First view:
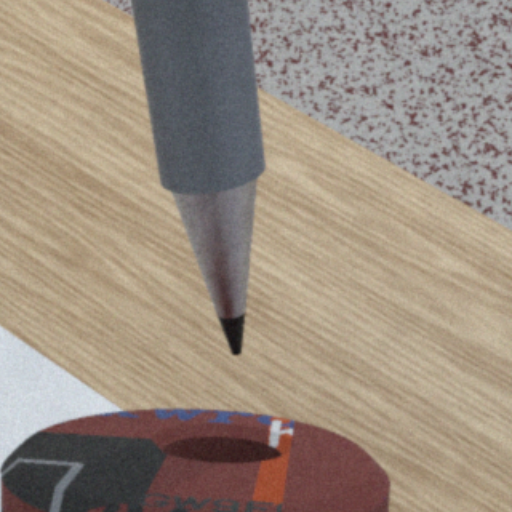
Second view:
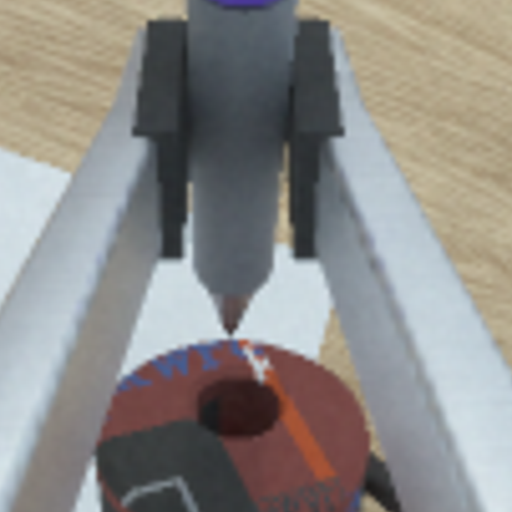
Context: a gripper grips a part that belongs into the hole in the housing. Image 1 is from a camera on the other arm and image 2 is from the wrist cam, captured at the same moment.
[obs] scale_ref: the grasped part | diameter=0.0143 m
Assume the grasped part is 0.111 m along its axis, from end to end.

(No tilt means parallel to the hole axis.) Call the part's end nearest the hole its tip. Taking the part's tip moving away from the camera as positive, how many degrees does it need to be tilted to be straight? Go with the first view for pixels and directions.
-20°
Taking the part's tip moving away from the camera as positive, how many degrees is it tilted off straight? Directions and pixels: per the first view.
20°
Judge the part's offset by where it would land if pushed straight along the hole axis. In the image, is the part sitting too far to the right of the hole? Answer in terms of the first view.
Yes
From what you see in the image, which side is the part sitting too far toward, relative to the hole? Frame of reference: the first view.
The right
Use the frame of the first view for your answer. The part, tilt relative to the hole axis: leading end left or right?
right
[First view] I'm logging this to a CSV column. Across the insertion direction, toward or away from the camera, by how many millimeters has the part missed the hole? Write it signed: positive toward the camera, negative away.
-7
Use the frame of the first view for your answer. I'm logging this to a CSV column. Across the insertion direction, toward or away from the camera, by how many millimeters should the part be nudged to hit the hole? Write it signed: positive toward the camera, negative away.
7
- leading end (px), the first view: (236, 353)
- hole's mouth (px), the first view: (221, 441)
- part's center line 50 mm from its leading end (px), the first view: (190, 11)
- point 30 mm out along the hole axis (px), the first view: (227, 234)
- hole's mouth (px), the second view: (237, 401)
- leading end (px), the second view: (230, 333)
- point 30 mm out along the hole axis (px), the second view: (237, 286)
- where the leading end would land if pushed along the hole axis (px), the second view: (230, 376)
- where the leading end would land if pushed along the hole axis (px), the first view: (234, 429)
